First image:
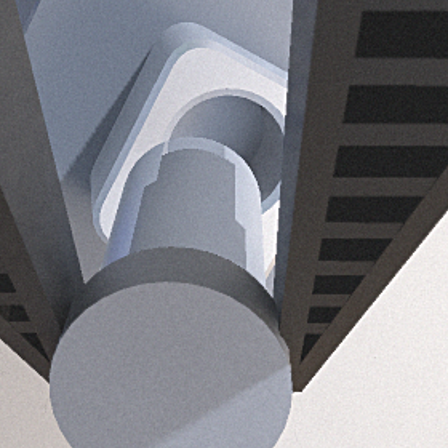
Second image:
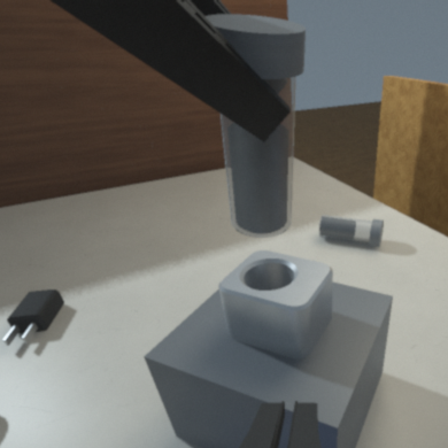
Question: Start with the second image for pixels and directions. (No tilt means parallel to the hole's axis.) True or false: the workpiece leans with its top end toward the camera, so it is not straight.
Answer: True
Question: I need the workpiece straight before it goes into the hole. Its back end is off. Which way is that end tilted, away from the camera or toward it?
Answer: Toward the camera.
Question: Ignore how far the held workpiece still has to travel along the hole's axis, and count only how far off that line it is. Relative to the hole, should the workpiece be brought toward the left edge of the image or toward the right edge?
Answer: It should be brought toward the right edge.
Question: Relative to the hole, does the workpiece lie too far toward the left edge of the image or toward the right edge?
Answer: It lies too far toward the left edge.
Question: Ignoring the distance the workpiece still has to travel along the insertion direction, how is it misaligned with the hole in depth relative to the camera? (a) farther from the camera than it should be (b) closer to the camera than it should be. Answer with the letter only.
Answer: b
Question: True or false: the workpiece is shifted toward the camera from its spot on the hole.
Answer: True
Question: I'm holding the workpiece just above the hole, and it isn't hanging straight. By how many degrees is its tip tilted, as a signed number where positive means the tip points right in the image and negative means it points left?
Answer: -3°
